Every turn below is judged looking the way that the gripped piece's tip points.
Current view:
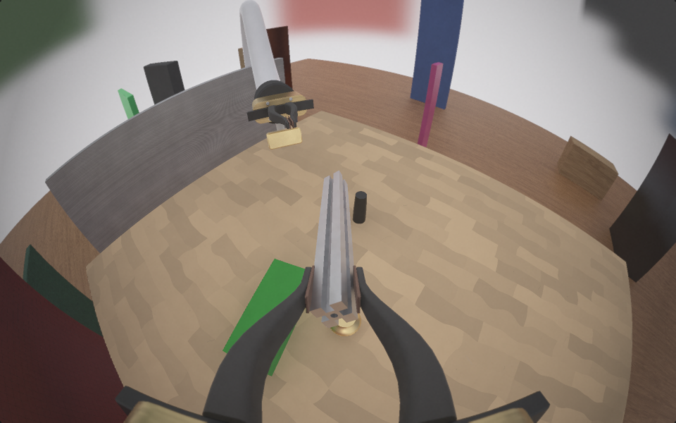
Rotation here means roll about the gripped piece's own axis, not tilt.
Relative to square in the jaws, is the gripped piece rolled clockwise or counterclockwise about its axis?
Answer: counterclockwise
